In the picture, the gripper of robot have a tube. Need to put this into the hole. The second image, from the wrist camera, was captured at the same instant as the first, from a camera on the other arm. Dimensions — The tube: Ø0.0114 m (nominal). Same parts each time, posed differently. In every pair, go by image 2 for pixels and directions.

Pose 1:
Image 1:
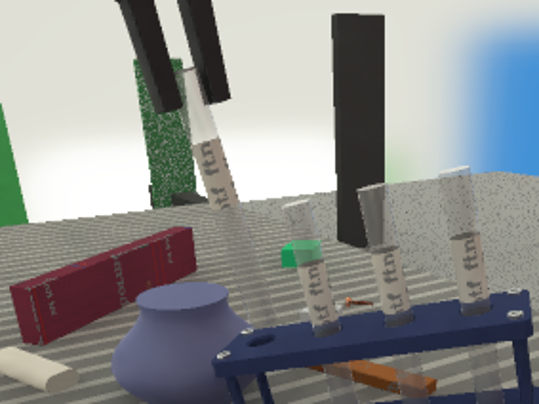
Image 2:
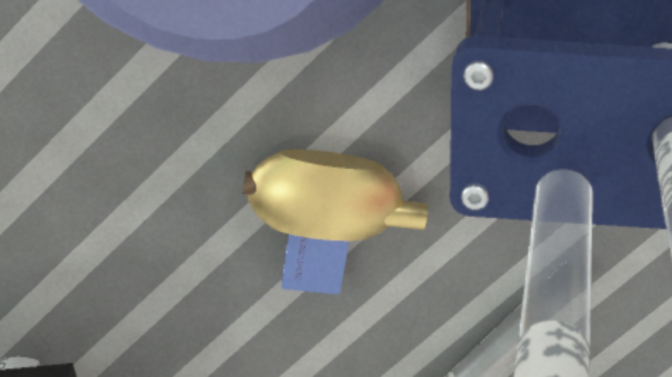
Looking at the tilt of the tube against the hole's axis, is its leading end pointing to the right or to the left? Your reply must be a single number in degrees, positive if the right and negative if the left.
+2
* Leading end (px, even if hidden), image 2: x=564, y=191
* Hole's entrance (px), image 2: x=531, y=133

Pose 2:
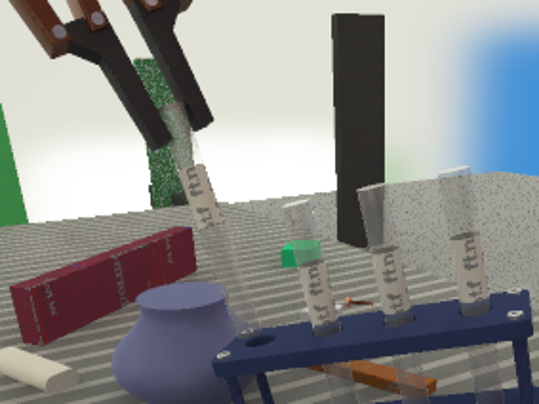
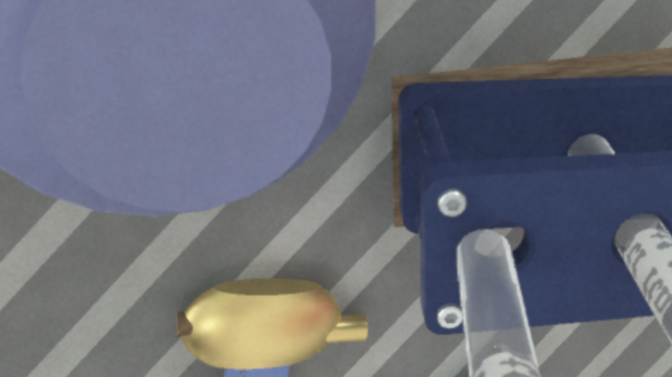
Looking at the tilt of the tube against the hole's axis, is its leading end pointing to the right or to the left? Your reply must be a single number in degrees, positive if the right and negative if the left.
+4
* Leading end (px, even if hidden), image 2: x=483, y=252
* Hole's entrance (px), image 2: x=503, y=249

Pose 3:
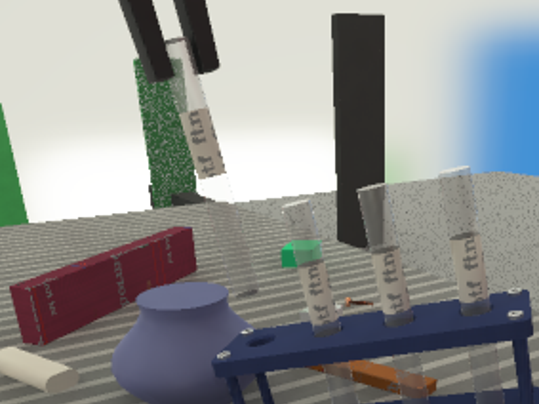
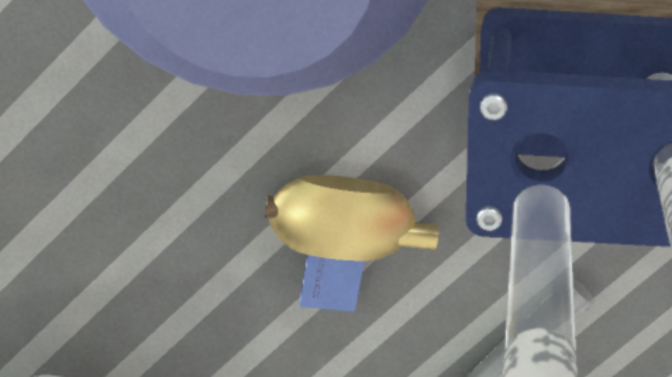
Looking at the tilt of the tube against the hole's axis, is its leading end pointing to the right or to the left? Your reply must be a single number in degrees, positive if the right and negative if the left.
0
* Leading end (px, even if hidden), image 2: x=541, y=207
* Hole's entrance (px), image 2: x=542, y=159

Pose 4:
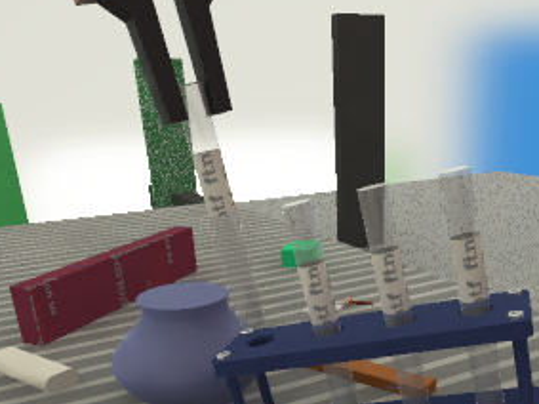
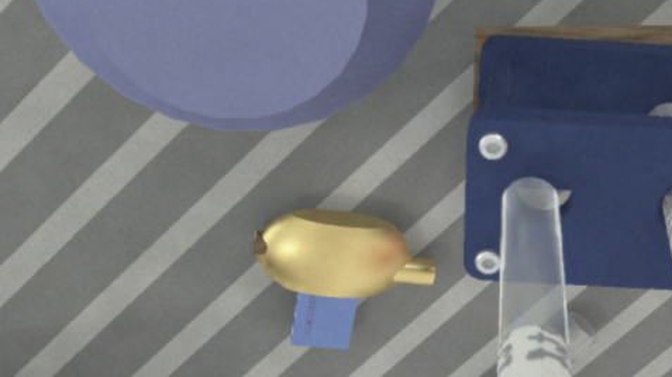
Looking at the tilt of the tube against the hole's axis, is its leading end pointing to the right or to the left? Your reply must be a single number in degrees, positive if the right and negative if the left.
-2
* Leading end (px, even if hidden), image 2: x=530, y=199
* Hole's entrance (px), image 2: x=544, y=200

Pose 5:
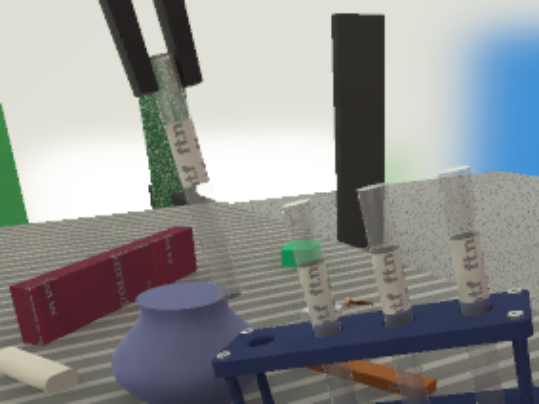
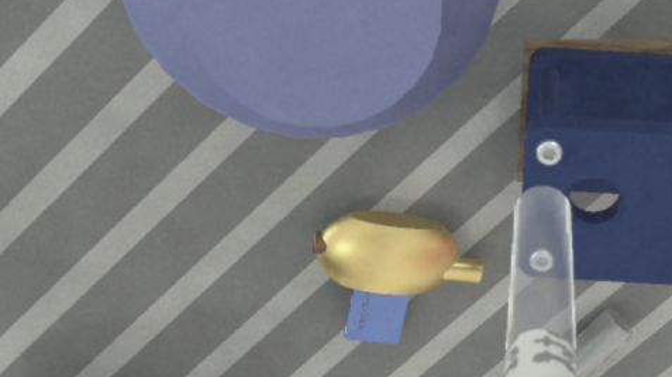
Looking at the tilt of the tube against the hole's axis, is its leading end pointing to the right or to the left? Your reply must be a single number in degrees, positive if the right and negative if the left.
0
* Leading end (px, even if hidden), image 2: x=542, y=208
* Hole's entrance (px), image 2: x=595, y=203

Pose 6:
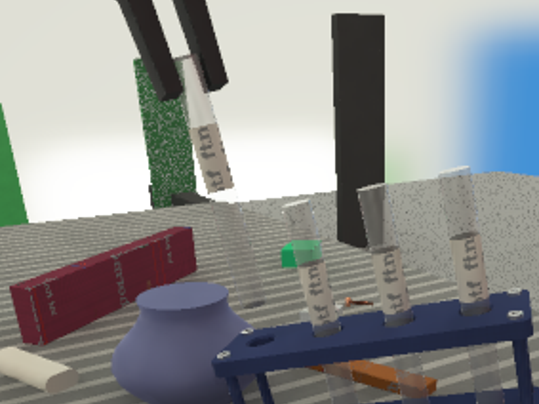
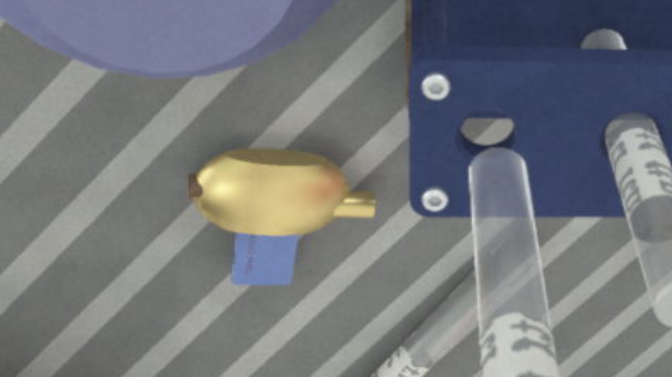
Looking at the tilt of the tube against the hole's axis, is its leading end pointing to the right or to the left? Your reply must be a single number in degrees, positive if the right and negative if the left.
0
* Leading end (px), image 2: x=497, y=169
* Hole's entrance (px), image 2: x=488, y=137
